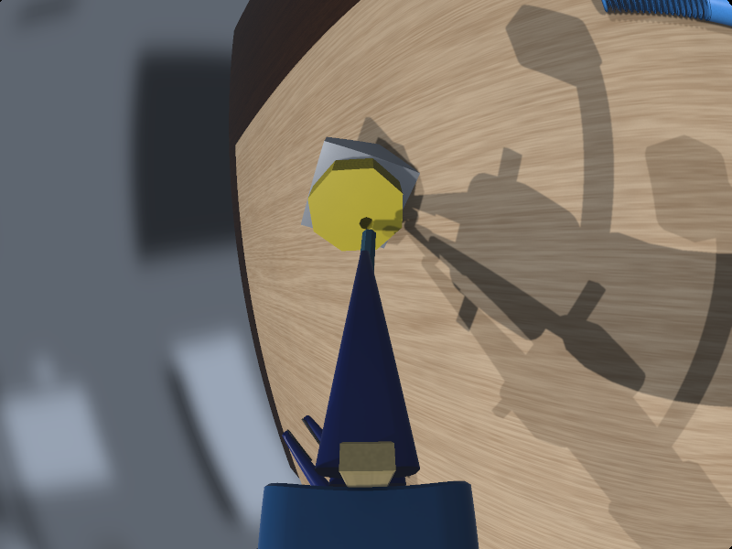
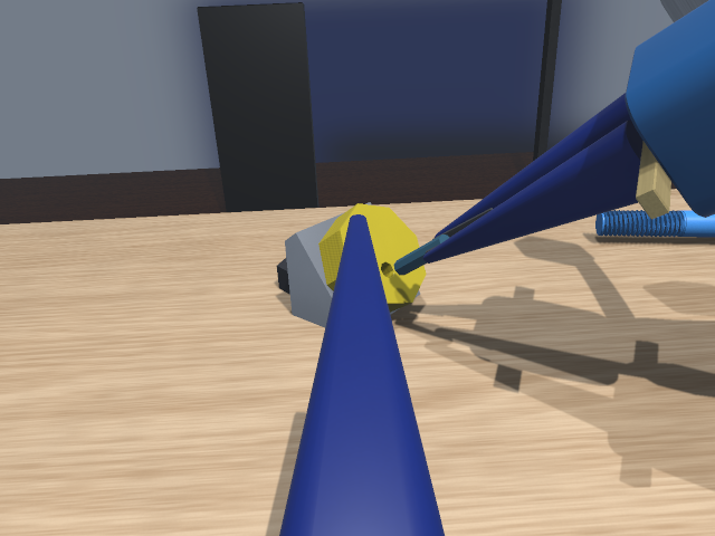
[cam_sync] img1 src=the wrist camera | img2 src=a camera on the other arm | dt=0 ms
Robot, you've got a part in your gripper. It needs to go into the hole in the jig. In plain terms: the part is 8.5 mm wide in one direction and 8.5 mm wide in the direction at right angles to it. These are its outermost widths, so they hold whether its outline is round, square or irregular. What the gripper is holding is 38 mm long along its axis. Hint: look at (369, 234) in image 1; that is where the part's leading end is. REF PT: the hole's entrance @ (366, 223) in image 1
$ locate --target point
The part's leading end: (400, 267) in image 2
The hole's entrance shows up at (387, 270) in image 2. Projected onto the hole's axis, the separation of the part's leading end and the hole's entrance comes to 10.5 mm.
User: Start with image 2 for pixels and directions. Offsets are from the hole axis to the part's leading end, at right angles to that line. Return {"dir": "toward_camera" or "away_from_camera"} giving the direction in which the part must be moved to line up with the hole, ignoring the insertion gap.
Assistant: {"dir": "away_from_camera"}
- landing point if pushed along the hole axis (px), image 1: (369, 226)
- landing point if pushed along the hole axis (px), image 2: (388, 274)

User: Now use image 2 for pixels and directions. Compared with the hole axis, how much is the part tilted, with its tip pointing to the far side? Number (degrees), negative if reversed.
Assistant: 5

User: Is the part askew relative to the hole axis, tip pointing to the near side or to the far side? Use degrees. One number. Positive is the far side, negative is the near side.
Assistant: 5
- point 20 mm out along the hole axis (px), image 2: (411, 257)
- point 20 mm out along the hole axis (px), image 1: (366, 240)
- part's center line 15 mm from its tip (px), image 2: (417, 258)
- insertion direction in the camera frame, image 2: [-0.61, 0.34, 0.71]
